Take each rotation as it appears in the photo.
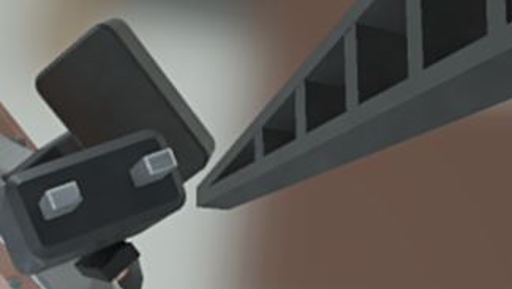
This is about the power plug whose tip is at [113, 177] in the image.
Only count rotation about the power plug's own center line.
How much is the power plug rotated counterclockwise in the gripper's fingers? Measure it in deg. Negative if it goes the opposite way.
-19.4
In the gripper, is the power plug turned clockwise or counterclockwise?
Clockwise
